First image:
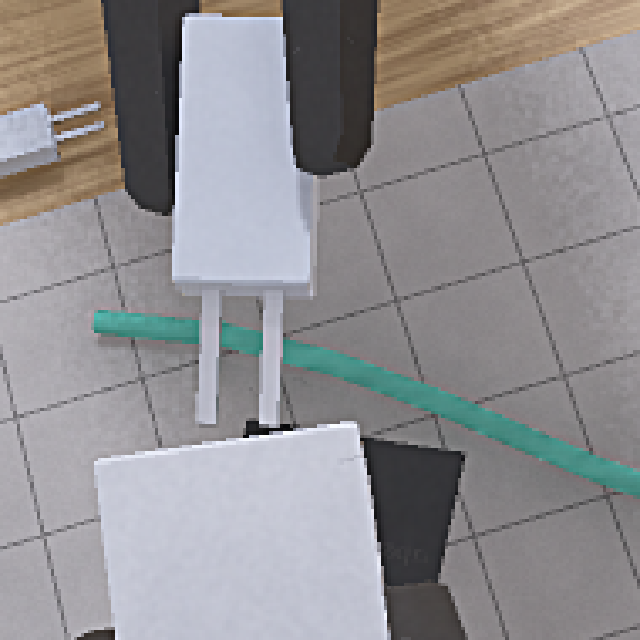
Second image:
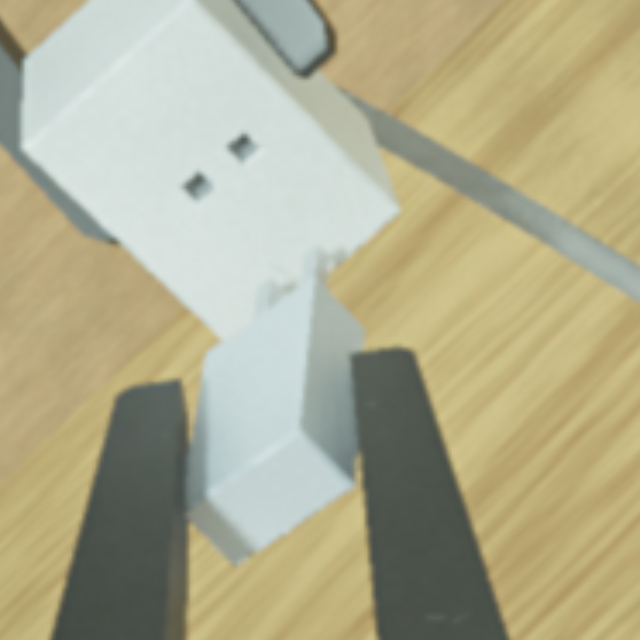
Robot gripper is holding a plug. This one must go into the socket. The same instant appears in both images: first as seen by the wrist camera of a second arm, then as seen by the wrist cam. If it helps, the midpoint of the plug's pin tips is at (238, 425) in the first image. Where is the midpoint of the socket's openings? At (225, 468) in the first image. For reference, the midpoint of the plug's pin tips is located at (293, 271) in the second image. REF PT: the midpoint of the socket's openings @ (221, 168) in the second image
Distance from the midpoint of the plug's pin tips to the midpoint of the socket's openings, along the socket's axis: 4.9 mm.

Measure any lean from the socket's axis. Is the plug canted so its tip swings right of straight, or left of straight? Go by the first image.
Left
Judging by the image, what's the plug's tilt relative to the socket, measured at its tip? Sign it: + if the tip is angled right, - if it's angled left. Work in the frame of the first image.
-10°
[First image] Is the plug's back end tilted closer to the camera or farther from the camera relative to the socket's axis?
Closer
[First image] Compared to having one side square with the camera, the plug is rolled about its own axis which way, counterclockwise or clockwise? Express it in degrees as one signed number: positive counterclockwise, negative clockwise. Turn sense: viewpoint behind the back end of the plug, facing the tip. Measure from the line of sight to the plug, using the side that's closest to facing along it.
-7
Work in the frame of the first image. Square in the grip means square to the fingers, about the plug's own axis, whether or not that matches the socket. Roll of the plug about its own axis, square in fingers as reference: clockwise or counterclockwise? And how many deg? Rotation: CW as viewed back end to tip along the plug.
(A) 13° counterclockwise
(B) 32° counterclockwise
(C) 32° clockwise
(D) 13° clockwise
B
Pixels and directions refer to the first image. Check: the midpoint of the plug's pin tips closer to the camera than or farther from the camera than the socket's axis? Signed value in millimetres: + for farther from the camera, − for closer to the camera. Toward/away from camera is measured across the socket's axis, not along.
9
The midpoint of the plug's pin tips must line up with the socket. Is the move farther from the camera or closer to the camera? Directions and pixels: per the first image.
Closer
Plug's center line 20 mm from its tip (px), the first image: (248, 185)
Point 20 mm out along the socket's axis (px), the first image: (191, 218)
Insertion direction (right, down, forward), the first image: [0.14, 0.97, -0.19]
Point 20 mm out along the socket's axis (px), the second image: (239, 262)
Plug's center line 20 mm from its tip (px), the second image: (278, 398)
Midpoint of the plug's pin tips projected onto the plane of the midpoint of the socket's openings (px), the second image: (288, 248)
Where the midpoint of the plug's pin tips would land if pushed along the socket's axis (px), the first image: (246, 484)
